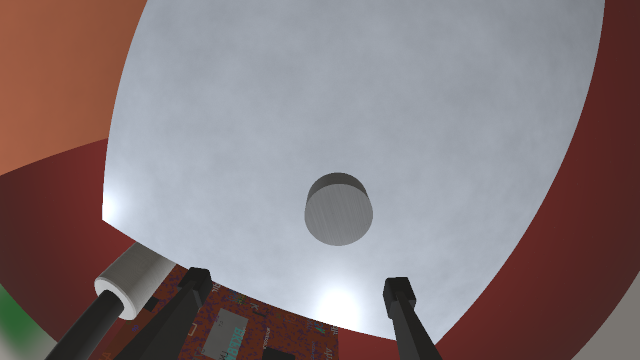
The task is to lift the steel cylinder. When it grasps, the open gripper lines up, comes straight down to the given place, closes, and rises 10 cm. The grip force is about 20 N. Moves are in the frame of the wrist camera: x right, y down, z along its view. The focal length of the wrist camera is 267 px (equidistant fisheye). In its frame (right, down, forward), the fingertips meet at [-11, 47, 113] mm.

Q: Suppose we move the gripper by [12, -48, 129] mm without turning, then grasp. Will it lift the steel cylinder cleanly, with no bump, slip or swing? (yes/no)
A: no
